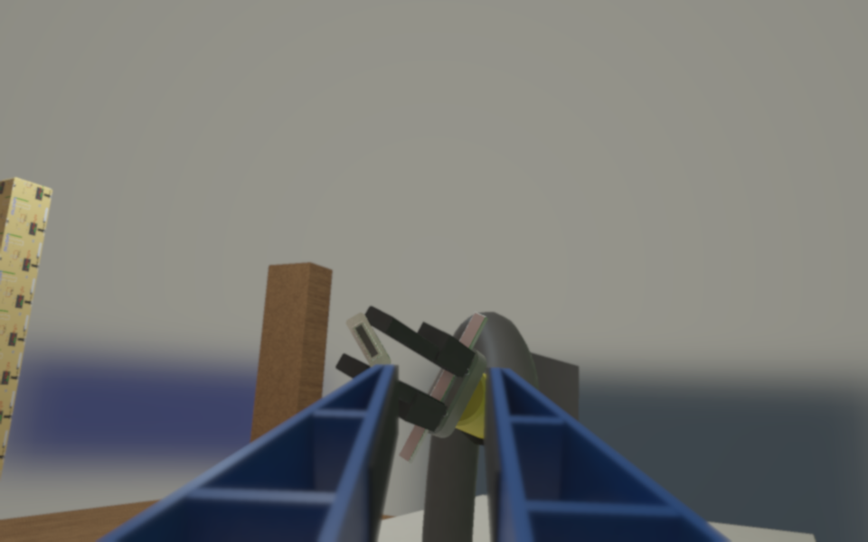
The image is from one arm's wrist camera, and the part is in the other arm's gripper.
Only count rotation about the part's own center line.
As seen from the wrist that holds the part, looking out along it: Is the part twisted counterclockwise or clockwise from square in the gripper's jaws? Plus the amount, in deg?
31 degrees counterclockwise
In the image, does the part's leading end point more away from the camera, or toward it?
toward
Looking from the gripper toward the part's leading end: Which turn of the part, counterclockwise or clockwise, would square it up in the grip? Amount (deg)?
31 degrees clockwise
